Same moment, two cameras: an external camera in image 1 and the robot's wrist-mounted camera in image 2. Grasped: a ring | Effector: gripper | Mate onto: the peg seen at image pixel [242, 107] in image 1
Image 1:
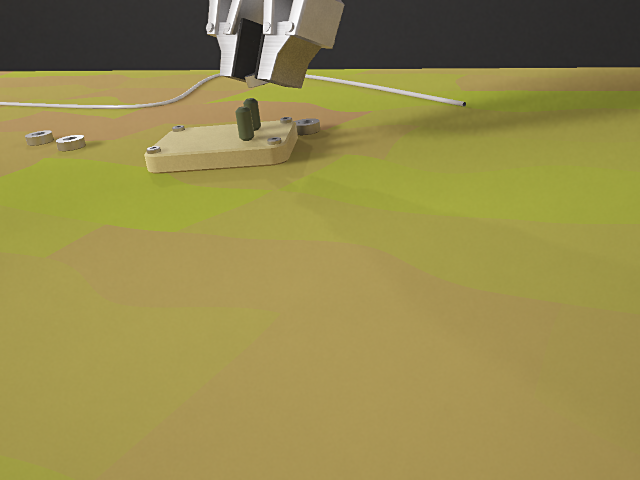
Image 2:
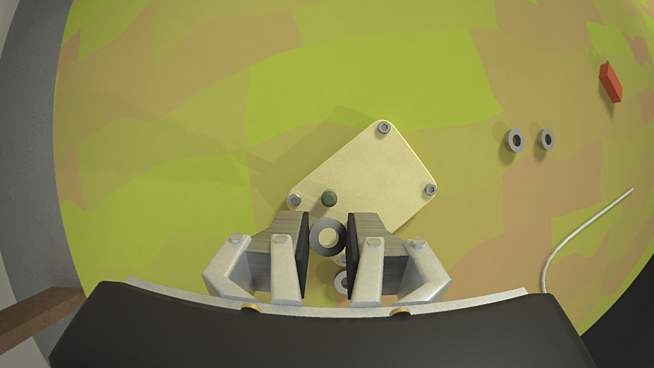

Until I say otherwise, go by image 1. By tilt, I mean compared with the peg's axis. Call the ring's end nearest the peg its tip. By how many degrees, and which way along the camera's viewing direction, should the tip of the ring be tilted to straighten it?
4.2° away from the camera

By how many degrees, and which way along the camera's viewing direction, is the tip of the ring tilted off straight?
4.2° toward the camera

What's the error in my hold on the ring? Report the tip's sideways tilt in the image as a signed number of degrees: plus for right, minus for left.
10.1°

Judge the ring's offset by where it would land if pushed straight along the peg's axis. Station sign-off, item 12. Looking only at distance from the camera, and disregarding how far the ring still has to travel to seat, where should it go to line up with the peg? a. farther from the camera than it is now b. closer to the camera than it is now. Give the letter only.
b

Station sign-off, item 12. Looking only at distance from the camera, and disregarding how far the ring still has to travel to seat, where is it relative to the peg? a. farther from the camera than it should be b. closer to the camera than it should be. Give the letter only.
a

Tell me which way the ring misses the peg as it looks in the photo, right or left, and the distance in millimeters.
Right, 12 millimeters
